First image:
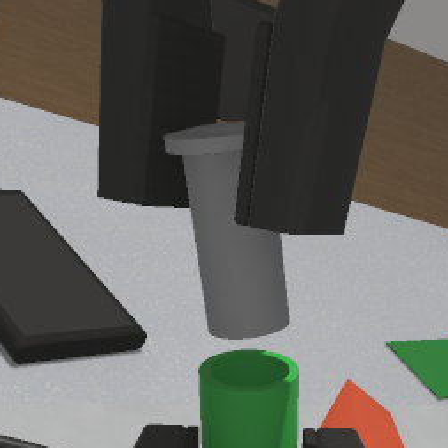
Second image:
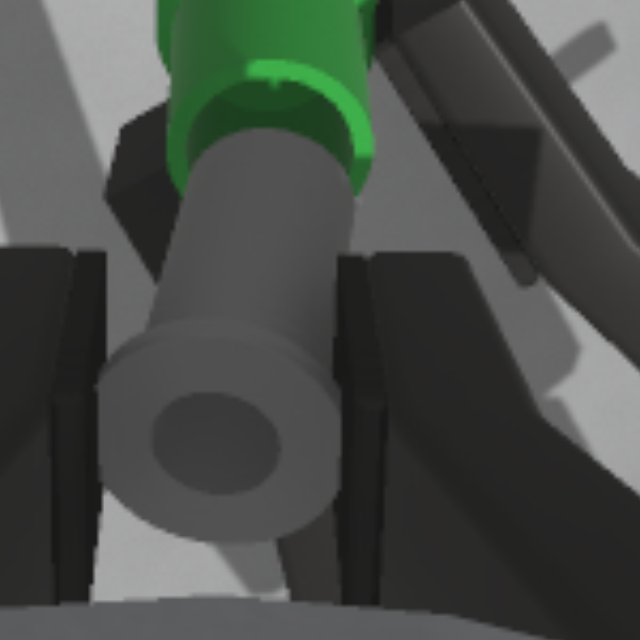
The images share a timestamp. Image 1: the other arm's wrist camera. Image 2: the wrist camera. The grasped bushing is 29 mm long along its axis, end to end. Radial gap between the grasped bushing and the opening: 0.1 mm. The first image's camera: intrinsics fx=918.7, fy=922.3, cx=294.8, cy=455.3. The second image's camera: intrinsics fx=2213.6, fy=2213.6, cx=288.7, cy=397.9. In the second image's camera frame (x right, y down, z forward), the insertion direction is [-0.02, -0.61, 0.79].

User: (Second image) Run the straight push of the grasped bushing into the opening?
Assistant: No. Swing the grasped bushing's rear end 8° right, pivoting on its tip. Then slide it straight in.
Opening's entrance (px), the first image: (249, 369)
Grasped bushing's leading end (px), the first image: (248, 325)
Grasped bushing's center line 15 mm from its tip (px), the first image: (236, 228)
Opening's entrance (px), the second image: (269, 151)
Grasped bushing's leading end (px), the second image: (270, 202)
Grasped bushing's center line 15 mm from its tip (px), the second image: (244, 318)
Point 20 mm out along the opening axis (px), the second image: (272, 299)
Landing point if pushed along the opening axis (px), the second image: (269, 150)
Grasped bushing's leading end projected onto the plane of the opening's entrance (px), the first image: (249, 369)
